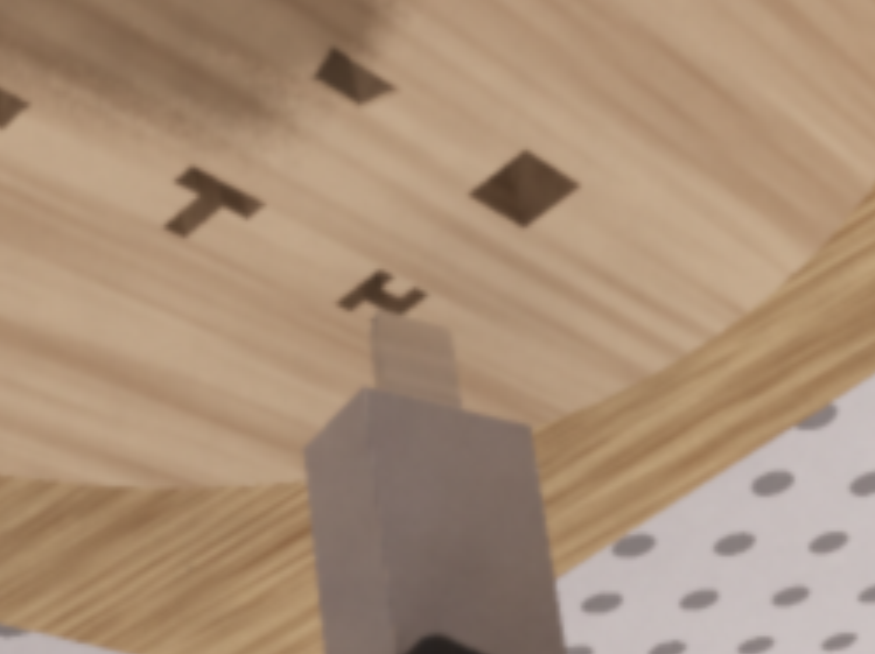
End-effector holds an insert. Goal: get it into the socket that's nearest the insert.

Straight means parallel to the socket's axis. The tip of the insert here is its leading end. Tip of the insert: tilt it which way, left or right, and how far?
4° to the left
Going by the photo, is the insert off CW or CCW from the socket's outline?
It's off 14° CCW.
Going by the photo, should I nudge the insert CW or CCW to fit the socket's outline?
Nudge it 14° CW.
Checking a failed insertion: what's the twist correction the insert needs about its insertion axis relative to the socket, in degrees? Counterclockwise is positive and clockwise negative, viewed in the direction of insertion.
-14°
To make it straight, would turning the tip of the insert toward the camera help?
No
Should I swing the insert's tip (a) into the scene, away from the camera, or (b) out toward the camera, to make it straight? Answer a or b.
a
